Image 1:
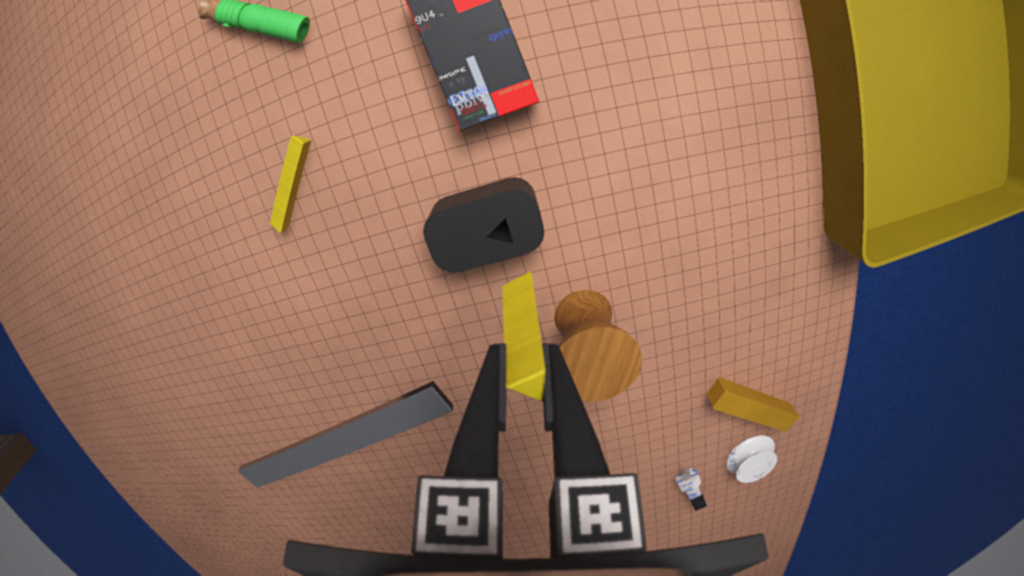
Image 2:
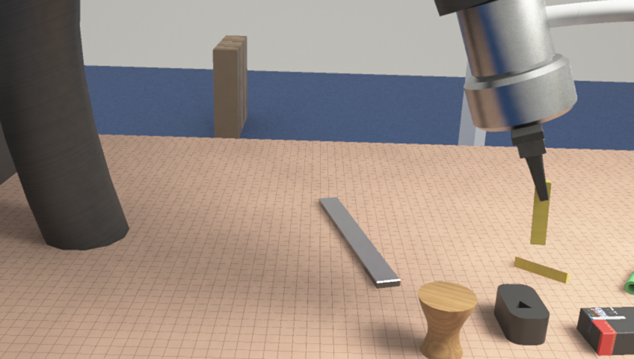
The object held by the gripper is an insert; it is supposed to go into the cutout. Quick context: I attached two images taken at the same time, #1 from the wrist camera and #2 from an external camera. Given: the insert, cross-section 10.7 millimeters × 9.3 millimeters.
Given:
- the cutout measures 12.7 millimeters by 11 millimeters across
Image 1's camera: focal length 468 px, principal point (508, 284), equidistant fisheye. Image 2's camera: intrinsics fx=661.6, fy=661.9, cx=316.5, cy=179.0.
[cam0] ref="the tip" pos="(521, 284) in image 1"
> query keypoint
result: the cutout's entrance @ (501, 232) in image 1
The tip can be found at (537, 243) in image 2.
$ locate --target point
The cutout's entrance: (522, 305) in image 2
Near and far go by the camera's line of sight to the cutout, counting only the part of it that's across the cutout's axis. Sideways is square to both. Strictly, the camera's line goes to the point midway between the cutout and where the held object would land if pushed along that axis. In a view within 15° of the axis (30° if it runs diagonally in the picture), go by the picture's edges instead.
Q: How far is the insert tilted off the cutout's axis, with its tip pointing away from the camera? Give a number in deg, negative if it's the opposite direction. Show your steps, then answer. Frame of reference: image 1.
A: Tip at (521, 284)
30 mm back along its center line: (526, 339)
If it were straight, that would be at (524, 334)
The difference has a component of 5.9 px away from the camera
At about 3.11 px/mm, that's 5.9 / 3.11 = 1.9 mm
Its rear end leans asin(1.9 / 30) = 4° that way, so its tip points towards the camera
Answer: -4
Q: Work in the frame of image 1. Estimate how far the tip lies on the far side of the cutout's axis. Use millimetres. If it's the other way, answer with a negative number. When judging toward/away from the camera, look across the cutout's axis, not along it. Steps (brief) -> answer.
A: Image 1: tip at (521, 284), cutout at (501, 232)
Image 2: tip at (537, 243), cutout at (522, 305)
Let g be the gap along the axis, d the offset away from image 1's camera, and s the offset to the right in image 1
s ≈ 6.9 mm
In image 1 it looks 16.6 mm out along the axis: 0.34 g + 0.94 d - 0.05 s = 16.6
In image 2 it looks 46.1 mm out along the axis: 0.87 g - 0.06 d - 0.48 s = 46.1
Solving: g = 56.6 mm, d = -2.5 mm
Answer: -2.5
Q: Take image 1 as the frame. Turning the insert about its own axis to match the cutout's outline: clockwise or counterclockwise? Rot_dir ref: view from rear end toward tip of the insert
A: counterclockwise
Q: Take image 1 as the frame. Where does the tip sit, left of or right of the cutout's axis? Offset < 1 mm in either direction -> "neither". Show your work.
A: Tip at (521, 284), cutout at (501, 232)
Gap along the axis ≈ 56.5 mm
Pushed straight in, it lands at (517, 227)
Its miss has a component of 15.8 px right
Scale that way ≈ 2.29 px/mm
Offset = 15.8 / 2.29 = 6.9 mm
Answer: right
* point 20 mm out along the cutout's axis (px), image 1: (501, 250)
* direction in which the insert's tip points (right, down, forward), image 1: [-0.02, -0.50, 0.87]
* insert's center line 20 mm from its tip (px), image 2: (539, 218)
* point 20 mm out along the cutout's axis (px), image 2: (526, 282)
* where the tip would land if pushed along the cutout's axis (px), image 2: (526, 310)
